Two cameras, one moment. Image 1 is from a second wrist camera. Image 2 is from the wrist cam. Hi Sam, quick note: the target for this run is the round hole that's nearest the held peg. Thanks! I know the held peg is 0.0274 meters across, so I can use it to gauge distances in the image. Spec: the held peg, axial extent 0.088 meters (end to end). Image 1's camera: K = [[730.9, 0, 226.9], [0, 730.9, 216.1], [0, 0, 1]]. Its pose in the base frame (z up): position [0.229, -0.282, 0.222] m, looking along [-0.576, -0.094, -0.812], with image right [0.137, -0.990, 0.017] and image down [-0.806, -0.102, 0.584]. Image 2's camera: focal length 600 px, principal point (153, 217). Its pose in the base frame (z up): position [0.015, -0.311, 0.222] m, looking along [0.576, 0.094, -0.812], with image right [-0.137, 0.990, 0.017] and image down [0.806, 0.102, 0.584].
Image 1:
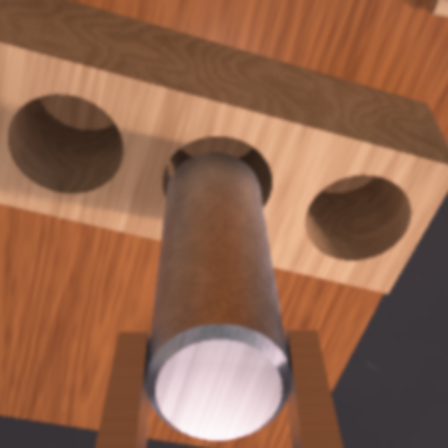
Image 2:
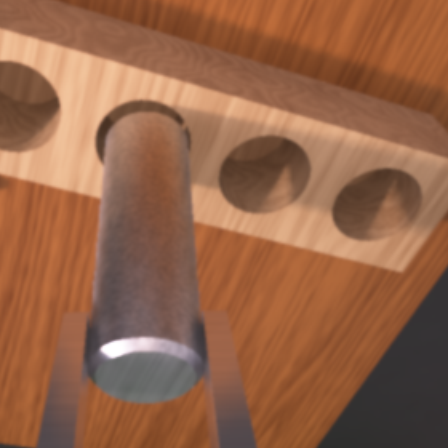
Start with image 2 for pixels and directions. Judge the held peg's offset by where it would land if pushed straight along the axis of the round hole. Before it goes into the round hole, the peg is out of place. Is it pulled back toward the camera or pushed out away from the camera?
Pulled back
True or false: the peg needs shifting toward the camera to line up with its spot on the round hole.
False
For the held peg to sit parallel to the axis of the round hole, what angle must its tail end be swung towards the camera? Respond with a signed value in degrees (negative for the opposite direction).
9
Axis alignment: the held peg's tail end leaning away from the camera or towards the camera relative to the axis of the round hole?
Away
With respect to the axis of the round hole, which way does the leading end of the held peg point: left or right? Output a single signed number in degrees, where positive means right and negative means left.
1
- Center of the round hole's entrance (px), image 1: (217, 184)
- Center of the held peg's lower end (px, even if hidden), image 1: (213, 193)
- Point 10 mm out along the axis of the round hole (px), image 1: (217, 203)
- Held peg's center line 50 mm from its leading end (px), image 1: (215, 283)
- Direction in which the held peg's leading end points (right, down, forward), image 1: [-0.03, -0.44, 0.90]
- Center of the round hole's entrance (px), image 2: (143, 143)
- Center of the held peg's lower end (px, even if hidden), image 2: (146, 142)
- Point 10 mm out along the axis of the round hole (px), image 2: (143, 158)
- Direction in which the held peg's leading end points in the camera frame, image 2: [0.00, -0.71, 0.71]
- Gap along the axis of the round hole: 2.1 mm
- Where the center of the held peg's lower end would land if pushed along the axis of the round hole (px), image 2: (146, 139)
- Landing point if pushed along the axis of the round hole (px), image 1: (213, 189)
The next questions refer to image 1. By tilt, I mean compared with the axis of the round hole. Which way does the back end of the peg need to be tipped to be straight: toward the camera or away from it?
The back end needs to be tipped away from the camera.
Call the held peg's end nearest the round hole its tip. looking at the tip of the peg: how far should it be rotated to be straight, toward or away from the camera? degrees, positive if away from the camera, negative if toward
-9°
